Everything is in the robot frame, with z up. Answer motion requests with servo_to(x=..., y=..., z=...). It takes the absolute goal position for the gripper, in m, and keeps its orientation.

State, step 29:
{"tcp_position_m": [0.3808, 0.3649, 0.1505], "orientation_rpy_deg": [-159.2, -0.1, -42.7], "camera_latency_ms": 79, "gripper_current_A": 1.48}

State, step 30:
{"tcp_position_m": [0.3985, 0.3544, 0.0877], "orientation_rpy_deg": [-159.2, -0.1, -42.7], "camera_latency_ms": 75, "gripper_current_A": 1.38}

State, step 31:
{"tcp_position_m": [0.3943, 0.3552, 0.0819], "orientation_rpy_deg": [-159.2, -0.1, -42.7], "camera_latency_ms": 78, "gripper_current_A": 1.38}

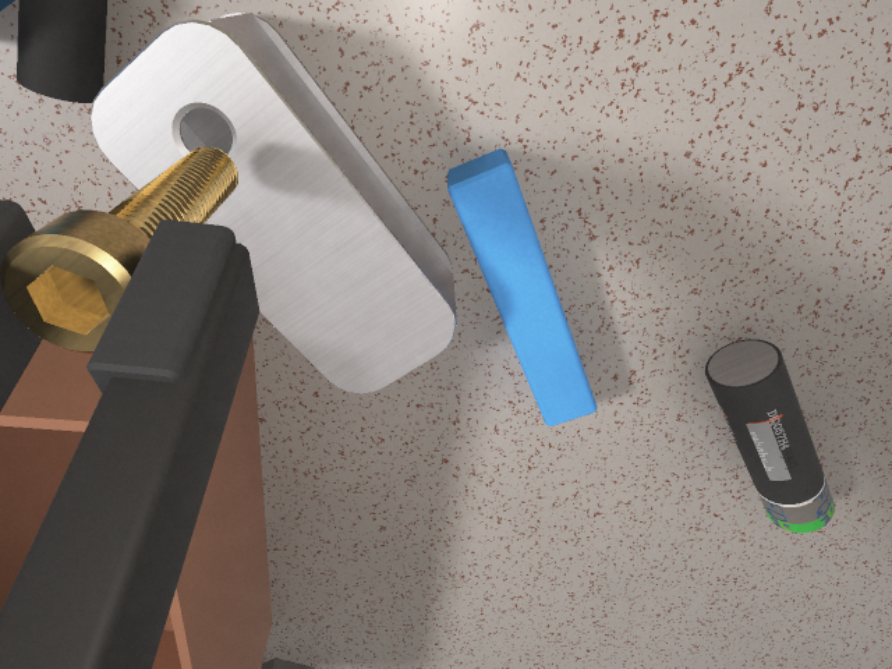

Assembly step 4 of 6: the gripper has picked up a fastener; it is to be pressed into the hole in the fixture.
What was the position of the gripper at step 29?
[0.3808, 0.3649, 0.1505]
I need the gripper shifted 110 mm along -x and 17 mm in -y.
servo_to(x=0.2843, y=0.3382, z=0.0819)
